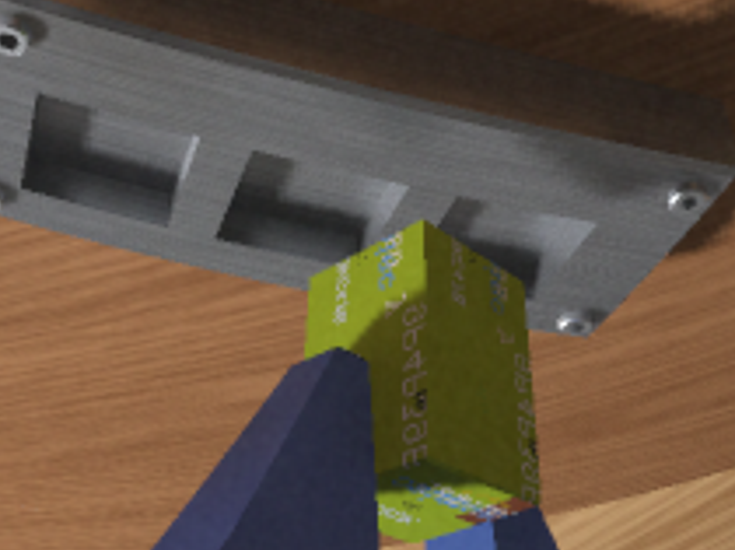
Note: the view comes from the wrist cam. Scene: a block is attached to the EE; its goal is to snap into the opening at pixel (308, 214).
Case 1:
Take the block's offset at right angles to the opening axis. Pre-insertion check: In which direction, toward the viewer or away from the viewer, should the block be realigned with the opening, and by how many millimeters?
Away from the viewer, 8.1 mm

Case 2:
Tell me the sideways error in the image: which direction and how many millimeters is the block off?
Right, 12.9 mm

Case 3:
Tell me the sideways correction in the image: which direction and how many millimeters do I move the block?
Left, 12.9 mm

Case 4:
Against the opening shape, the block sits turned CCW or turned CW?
CW

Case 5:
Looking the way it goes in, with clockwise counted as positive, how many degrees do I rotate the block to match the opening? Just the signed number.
-27.3

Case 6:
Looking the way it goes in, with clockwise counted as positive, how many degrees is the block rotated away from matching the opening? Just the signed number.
+27.3
